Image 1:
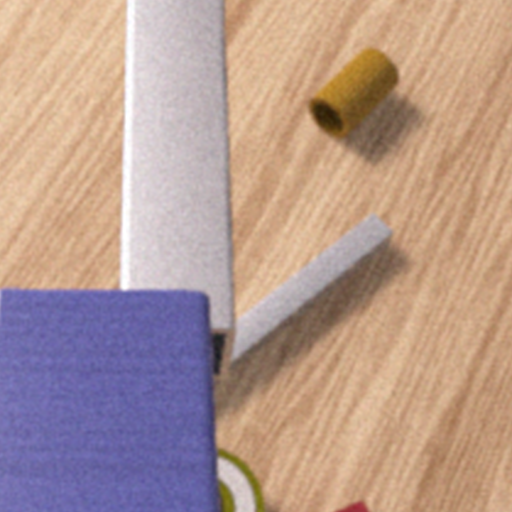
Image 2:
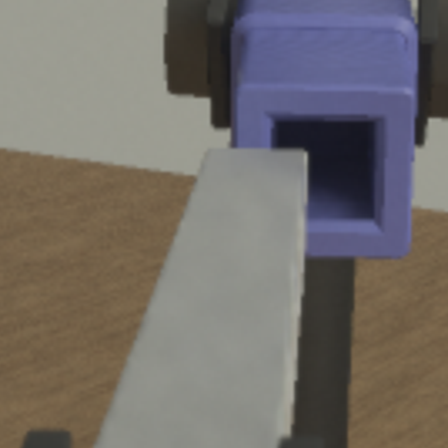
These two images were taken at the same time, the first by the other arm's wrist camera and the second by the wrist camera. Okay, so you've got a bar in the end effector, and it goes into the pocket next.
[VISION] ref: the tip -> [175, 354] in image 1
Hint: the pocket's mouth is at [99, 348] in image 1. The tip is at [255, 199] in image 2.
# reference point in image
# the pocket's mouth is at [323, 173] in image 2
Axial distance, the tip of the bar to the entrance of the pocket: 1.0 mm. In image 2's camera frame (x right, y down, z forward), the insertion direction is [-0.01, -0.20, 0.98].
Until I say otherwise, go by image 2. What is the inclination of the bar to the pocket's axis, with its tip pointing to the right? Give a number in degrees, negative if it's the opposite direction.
1.0
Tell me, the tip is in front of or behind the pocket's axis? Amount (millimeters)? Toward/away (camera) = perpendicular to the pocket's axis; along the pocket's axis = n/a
behind, 2.6 mm
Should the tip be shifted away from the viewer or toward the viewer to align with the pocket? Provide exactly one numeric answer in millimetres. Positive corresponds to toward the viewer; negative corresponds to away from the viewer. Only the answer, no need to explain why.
2.6
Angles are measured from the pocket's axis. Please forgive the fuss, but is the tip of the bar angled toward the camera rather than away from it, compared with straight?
No
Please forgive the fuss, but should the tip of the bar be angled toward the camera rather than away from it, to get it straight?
Yes
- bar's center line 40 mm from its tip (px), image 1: [174, 13]
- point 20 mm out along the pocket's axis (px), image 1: [104, 173]
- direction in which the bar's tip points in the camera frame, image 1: [0.02, 0.84, -0.54]
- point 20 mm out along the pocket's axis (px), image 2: [322, 254]
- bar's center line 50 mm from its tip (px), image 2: [217, 382]
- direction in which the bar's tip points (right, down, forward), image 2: [0.00, -0.08, 1.00]
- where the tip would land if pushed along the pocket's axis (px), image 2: [256, 195]
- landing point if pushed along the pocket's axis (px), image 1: [175, 363]
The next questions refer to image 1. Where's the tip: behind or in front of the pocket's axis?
behind
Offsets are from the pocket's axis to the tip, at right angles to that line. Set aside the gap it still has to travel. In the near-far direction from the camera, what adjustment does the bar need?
Move it nearer the camera.
